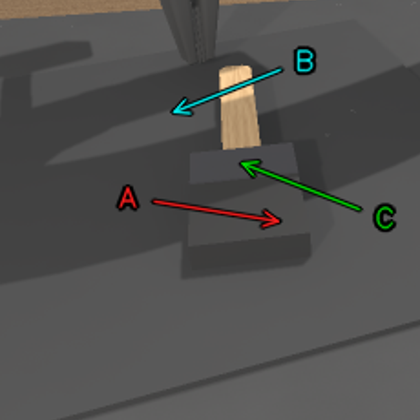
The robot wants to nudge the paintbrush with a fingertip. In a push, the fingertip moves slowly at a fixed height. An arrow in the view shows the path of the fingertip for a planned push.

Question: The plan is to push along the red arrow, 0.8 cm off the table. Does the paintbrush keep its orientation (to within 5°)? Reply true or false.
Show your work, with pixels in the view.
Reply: The push goes from [153, 201] to [278, 221].
In the view, it goes mostly right.
The center of mass is at [243, 164].
The push's line passes below the center of mass.
Pushing right, below the center of mass, turns it counterclockwise.
Answer: false
